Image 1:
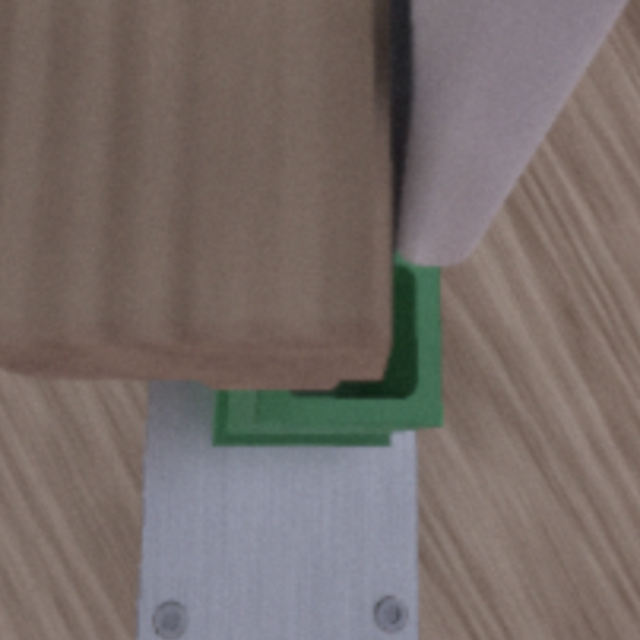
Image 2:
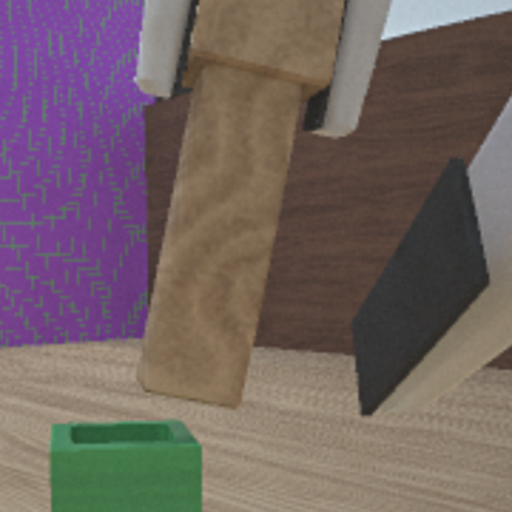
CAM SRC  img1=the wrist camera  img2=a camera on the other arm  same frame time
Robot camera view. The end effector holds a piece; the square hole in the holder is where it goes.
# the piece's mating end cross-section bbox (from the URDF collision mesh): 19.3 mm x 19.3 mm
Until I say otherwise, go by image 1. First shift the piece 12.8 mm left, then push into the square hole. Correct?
Not yet. That move goes the wrong way. Swing the piece's tail end 12.5° right, pivoting on its tip. Move the piece 12.8 mm right. Then push it straight in.
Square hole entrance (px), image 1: x=351, y=329
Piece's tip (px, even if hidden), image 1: x=272, y=320
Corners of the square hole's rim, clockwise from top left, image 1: x=285, y=259, x=416, y=265, x=418, y=399, x=283, y=397
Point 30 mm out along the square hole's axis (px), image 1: x=404, y=299
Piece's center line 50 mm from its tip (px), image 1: x=233, y=248
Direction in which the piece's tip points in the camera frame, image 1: [0.00, 0.23, 0.97]
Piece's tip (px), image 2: x=185, y=394
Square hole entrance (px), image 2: x=121, y=432
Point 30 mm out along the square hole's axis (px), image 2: x=118, y=280
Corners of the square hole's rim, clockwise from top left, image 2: x=70, y=425, x=166, y=422, x=178, y=440, x=70, y=444
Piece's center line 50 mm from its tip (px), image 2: x=235, y=147
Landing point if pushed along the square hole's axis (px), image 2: x=185, y=430
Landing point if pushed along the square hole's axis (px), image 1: x=265, y=326
